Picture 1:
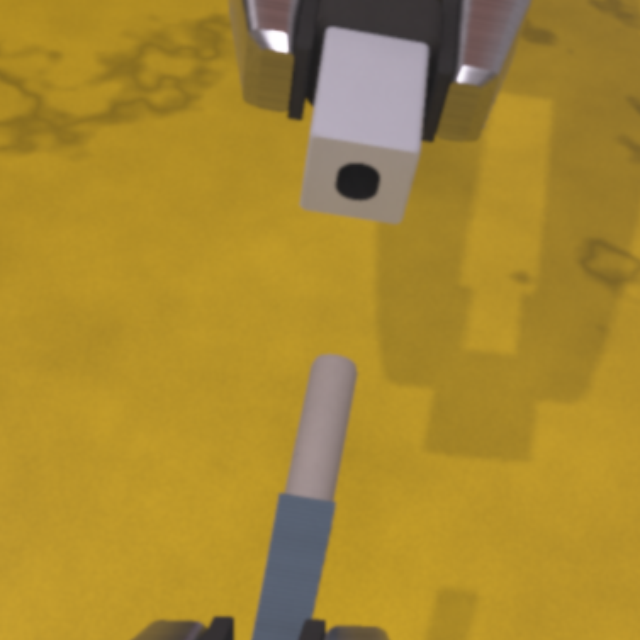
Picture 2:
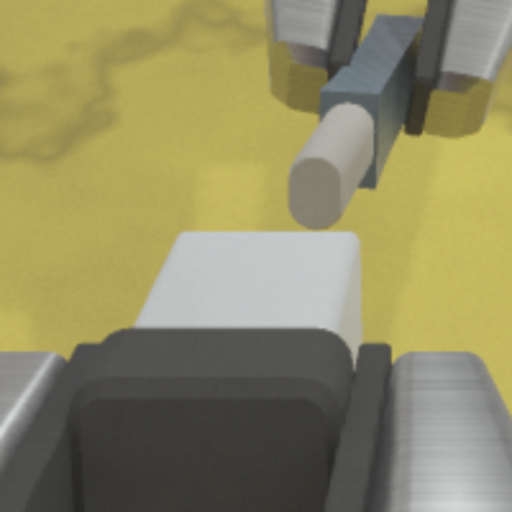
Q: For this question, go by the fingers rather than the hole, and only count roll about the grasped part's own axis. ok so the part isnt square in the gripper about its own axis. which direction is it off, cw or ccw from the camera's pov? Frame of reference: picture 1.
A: cw

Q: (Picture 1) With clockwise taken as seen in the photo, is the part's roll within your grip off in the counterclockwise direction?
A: No

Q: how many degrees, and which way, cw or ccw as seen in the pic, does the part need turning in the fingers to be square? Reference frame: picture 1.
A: 8.5° ccw

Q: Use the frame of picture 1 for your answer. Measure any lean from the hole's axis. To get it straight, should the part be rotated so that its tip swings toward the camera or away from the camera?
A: Away from the camera

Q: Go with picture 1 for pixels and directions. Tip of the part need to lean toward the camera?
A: No

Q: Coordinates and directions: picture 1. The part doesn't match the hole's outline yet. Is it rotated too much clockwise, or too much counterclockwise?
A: It's rotated too much counterclockwise.

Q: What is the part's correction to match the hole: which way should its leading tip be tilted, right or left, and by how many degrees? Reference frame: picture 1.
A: Left, 4.0 degrees

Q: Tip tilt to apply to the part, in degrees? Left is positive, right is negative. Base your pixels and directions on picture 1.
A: +4.0°

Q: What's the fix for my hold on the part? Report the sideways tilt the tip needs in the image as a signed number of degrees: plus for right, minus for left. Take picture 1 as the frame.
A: -4.0°
